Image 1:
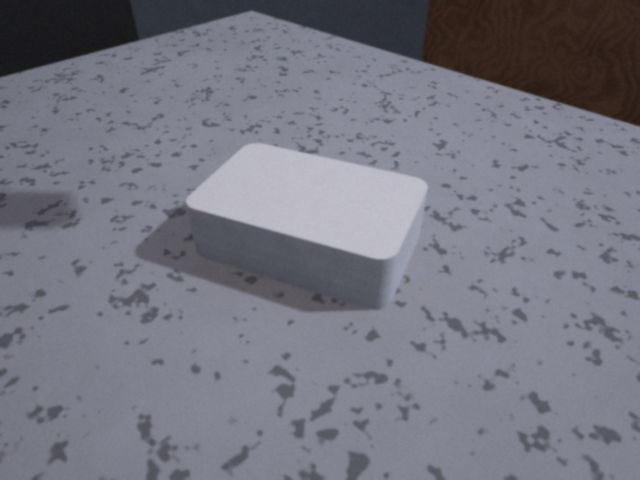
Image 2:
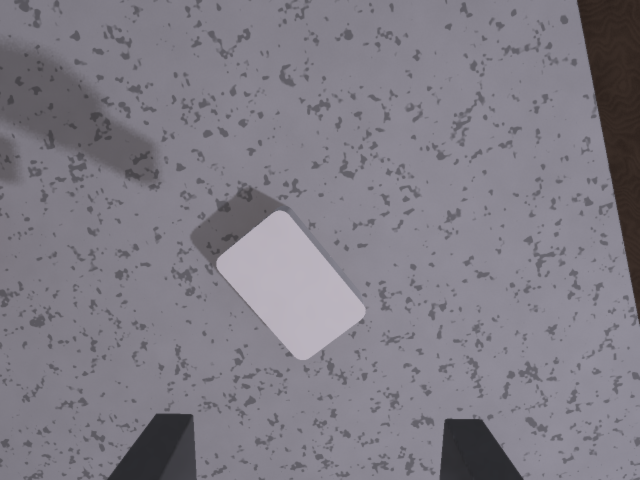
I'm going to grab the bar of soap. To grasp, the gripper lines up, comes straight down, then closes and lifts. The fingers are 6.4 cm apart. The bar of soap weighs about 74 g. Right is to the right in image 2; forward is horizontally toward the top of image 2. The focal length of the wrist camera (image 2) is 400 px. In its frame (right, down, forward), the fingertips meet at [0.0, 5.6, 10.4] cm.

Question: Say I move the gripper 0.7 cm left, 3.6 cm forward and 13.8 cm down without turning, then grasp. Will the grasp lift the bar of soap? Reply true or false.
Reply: false

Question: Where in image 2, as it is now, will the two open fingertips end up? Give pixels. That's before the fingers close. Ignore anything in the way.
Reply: [253, 226] and [364, 227]

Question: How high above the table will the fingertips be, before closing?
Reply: 1.1 cm

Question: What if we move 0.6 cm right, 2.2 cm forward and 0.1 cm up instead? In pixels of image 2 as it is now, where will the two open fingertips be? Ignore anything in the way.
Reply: [214, 377] and [474, 382]

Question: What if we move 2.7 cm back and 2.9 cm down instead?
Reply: [226, 461] and [412, 464]
